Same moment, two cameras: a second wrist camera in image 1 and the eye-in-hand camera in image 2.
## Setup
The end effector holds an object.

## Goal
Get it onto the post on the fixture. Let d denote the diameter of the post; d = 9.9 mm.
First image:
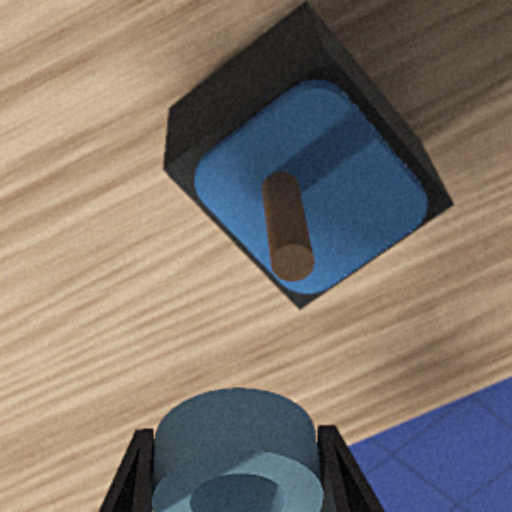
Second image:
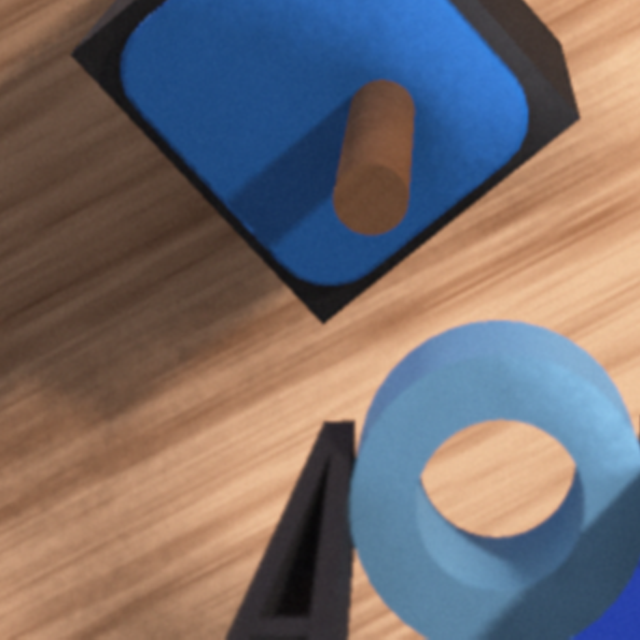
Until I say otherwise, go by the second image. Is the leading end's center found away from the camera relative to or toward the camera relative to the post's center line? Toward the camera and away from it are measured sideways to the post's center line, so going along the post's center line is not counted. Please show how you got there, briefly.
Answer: The second image: leading end at x=497, y=457, post at x=370, y=199
The first image: leading end at x=235, y=438, post at x=292, y=263
Let g be the gap along the axis, d the offset away from the second image's camera, and s the offset to the right in the second image
s ≈ 14.8 mm
In the second image it looks 22.4 mm out along the axis: 0.38 g + 0.92 d - 0.09 s = 22.4
In the first image it looks 26.3 mm out along the axis: 0.56 g - 0.81 d - 0.17 s = 26.3
Solving: g = 55.6 mm, d = 2.8 mm
Final answer: Away
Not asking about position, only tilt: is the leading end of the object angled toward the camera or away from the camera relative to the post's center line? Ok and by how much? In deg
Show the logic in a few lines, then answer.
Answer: If it were straight, the object would be seen about 31° from end-on
It's seen about 20° from end-on
Its tail end leans 31 - 20 = 11° toward the camera, so its leading end points away from the camera
Final answer: Away, 11 degrees
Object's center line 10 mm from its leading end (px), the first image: x=237, y=495
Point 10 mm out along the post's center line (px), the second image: x=366, y=231
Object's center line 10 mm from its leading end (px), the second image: x=500, y=500
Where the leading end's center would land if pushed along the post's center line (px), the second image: x=483, y=221
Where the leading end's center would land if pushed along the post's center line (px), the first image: x=227, y=252
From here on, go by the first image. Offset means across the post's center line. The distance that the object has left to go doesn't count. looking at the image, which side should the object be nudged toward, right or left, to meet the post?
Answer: right
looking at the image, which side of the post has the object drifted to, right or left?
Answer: left
